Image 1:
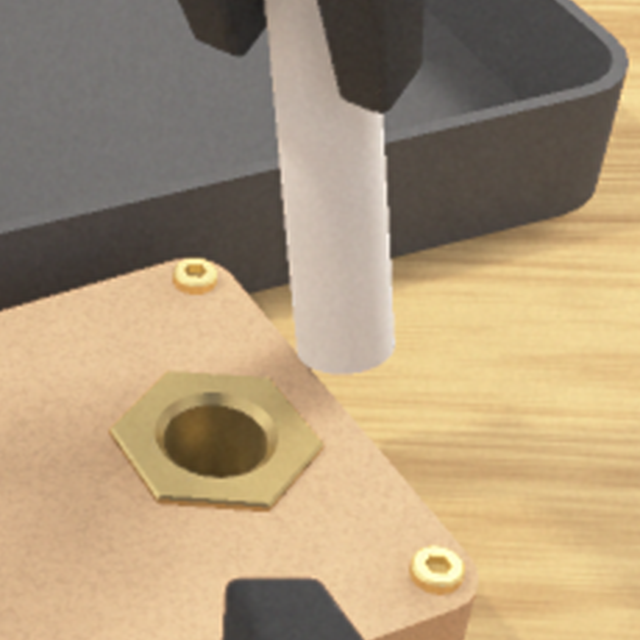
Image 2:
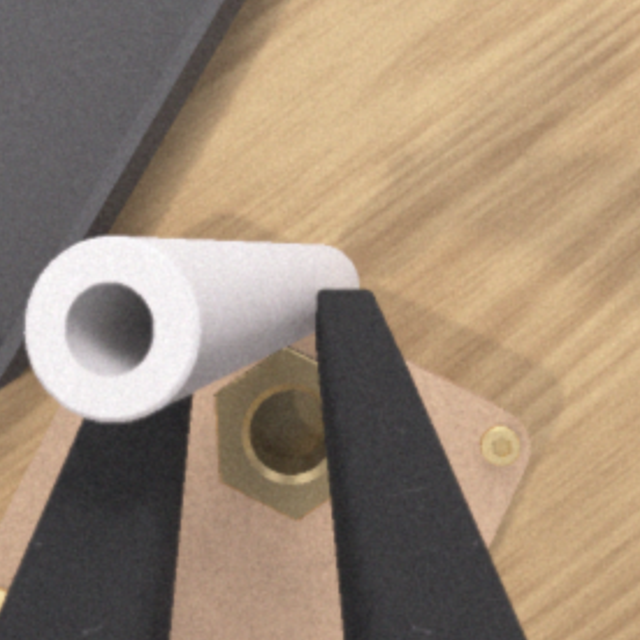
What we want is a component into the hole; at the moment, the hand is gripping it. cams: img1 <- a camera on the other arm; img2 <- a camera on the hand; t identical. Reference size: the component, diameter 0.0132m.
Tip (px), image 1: (345, 346)
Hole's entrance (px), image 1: (216, 434)
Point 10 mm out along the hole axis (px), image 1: (221, 379)
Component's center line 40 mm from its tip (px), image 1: (326, 87)
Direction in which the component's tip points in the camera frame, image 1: [0.19, 0.81, 0.55]
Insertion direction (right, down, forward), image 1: [0.04, 0.74, 0.67]
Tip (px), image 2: (318, 285)
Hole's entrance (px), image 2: (291, 433)
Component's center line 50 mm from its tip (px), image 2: (256, 298)
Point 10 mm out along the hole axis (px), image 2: (293, 444)
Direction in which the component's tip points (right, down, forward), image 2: [0.20, 0.08, 0.98]
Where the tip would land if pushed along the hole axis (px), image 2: (318, 284)
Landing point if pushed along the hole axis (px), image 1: (344, 354)
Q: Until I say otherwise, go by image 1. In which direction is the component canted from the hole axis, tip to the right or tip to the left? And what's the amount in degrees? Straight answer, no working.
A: Right, 10°
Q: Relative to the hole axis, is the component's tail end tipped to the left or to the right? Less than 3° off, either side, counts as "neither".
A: Left
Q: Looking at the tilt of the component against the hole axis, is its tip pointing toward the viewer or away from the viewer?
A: Toward
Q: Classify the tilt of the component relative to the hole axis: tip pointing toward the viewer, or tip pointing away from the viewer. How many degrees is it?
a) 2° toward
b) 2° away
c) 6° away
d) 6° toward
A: d
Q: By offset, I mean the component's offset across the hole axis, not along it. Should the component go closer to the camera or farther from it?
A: Closer
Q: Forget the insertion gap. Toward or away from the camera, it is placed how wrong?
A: Too far away from the camera
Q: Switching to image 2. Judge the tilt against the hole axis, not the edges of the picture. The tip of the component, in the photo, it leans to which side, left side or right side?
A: right
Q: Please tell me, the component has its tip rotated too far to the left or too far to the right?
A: Too far to the right.
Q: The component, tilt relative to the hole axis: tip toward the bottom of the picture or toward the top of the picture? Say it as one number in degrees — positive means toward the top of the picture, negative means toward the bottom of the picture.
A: 0
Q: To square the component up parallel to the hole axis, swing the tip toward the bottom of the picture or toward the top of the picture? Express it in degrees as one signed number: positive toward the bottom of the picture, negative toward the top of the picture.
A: 0
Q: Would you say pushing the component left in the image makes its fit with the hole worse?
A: No
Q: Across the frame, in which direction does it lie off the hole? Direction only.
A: right
